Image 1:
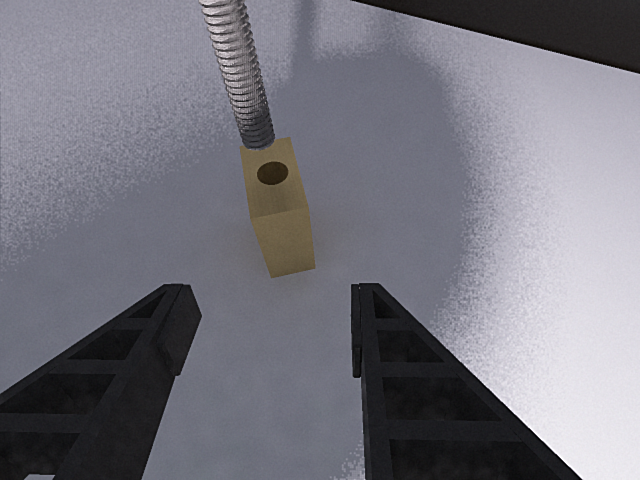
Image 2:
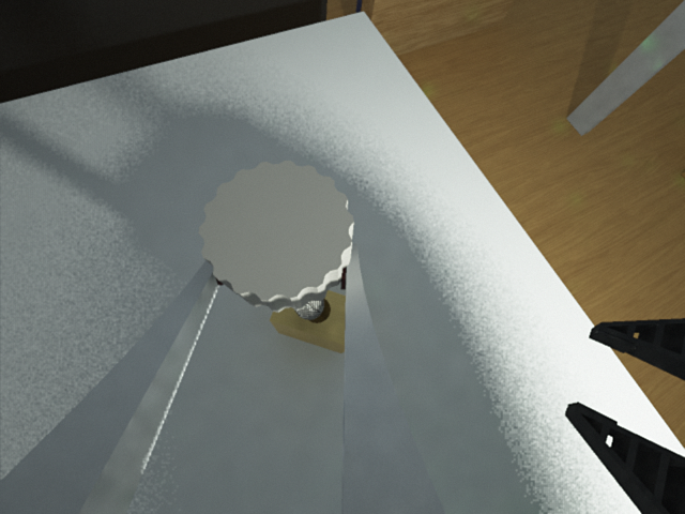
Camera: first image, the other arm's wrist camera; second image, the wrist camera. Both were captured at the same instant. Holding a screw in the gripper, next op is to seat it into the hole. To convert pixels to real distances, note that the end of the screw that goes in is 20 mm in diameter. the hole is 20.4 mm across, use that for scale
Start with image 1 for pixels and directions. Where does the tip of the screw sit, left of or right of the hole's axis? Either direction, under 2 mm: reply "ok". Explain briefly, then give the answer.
Tip at (259, 140), hole at (272, 173)
Gap along the axis ≈ 23.8 mm
Pushed straight in, it lands at (266, 168)
Its miss has a component of 5.4 px left
Scale that way ≈ 1.56 px/mm
Offset = 5.4 / 1.56 = 3.5 mm
So: Left

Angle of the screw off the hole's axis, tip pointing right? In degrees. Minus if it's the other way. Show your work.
Tip at (259, 140)
50 mm back along its center line: (237, 56)
If it were straight, that would be at (240, 60)
The difference has a component of 2.2 px left
At about 2.1 px/mm, that's 2.2 / 2.1 = 1.0 mm
Its top leans asin(1.0 / 50) = 1° that way, so its tip points right
So: +1

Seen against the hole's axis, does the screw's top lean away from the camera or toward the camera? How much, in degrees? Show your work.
If it were straight, the screw would be seen about 49° from end-on
It's seen about 53° from end-on
Its top leans 53 - 49 = 4° away from the camera, so its tip points toward the camera
So: Away, 4°

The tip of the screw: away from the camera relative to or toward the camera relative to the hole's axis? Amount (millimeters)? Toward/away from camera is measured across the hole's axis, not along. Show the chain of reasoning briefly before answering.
Tip at (259, 140), hole at (272, 173)
Gap along the axis ≈ 23.8 mm
Pushed straight in, it lands at (266, 168)
Its miss has a component of 5.4 px away from the camera
Scale that way ≈ 1.13 px/mm
Offset = 5.4 / 1.13 = 4.8 mm
So: Away, 4.8 mm
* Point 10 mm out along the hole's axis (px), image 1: (270, 161)
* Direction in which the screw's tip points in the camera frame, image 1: [0.07, 0.60, 0.80]
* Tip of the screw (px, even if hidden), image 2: (309, 305)
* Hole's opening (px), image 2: (317, 309)
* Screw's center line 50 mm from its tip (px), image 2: (302, 287)
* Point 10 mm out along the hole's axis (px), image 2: (317, 306)
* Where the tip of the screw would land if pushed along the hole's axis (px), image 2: (309, 312)

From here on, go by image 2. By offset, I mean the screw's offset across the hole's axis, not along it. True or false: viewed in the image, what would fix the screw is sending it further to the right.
True

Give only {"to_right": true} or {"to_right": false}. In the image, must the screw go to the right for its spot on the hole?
{"to_right": true}
